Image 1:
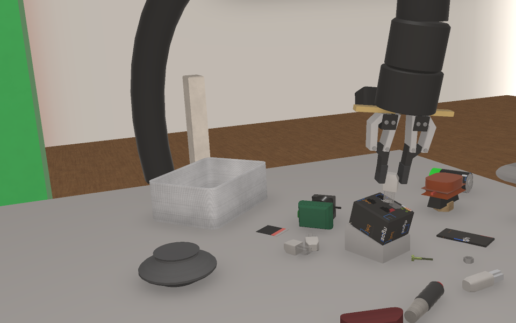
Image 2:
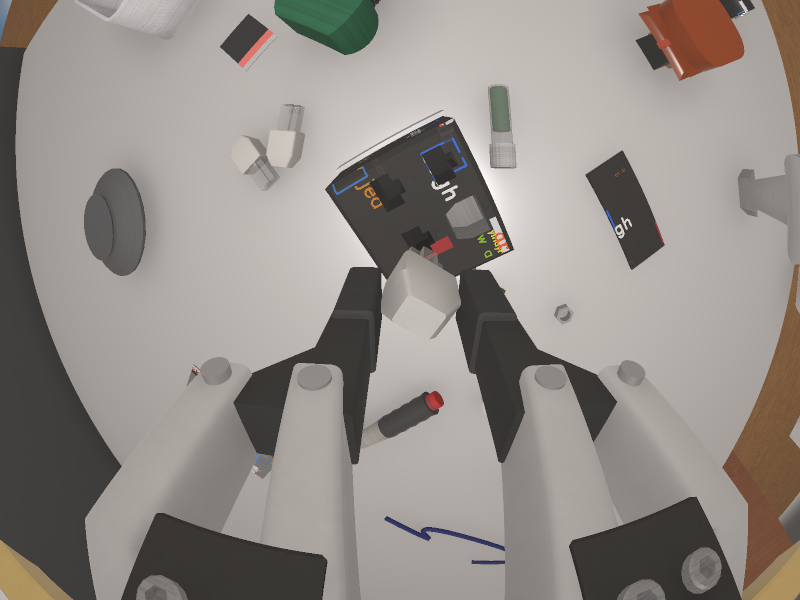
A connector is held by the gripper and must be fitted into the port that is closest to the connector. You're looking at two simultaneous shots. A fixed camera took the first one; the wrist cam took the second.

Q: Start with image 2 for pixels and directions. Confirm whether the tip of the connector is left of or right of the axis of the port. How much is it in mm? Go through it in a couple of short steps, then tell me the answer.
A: Leading end at (421, 263), port at (417, 243)
Gap along the axis ≈ 11.5 mm
Pushed straight in, it lands at (419, 248)
Its miss has a component of 1.5 px right
Scale that way ≈ 2.82 px/mm
Offset = 1.5 / 2.82 = 0.5 mm
=> 0.5 mm right

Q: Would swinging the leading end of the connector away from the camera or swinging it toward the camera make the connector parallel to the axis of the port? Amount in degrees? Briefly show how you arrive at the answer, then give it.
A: Leading end at (421, 263)
30 mm back along its center line: (419, 307)
If it were straight, that would be at (427, 320)
The difference has a component of 12.9 px toward the camera
At about 3.32 px/mm, that's 12.9 / 3.32 = 3.9 mm
Its rear end leans asin(3.9 / 30) = 7° that way, so its leading end points away from the camera
=> 7° toward

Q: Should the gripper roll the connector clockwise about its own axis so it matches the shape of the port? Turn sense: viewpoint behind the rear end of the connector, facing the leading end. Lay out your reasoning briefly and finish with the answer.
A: Across its leading end, its midline runs from (406, 254) to (436, 272)
Matched to the port, that would run from (413, 248) to (429, 277)
So it's rolled about 31° counterclockwise
=> Yes

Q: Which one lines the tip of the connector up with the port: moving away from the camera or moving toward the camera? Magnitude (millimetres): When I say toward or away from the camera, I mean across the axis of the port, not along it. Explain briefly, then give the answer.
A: Image 2: leading end at (421, 263), port at (417, 243)
Image 1: leading end at (388, 201), port at (385, 209)
Let g be the gap along the axis, d the offset away from image 2's camera, and s the offset to the right in image 2
s ≈ 0.5 mm
In image 2 it looks 6.4 mm out along the axis: 0.41 g + 0.91 d - 0.01 s = 6.4
In image 1 it looks 9.6 mm out along the axis: 0.88 g - 0.38 d + 0.27 s = 9.6
Solving: g = 11.5 mm, d = 1.8 mm
=> 1.8 mm toward
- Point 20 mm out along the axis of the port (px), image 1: (388, 194)
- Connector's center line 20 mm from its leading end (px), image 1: (390, 185)
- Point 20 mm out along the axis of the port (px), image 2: (420, 271)
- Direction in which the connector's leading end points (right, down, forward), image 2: [0.08, -0.45, 0.89]
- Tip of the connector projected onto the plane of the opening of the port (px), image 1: (386, 210)
